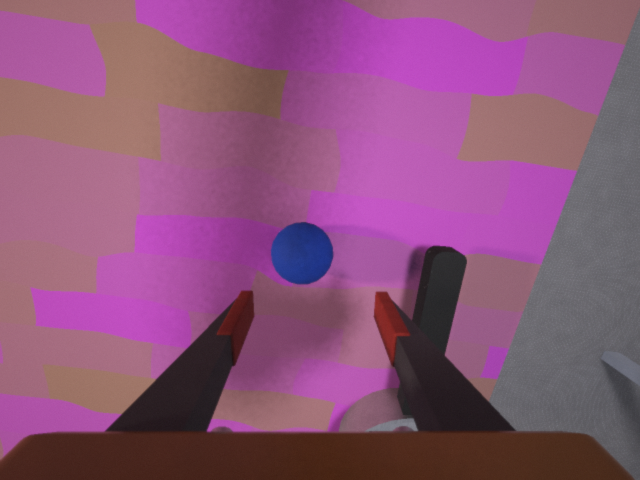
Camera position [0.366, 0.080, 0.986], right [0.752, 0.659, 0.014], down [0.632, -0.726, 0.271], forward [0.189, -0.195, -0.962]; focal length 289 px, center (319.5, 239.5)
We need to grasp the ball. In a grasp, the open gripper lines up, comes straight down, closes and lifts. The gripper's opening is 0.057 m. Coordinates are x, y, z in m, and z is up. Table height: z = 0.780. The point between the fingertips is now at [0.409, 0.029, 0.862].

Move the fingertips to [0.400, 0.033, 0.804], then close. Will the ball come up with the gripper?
Yes.

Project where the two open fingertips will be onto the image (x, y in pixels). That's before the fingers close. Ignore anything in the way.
[265, 248] and [351, 249]
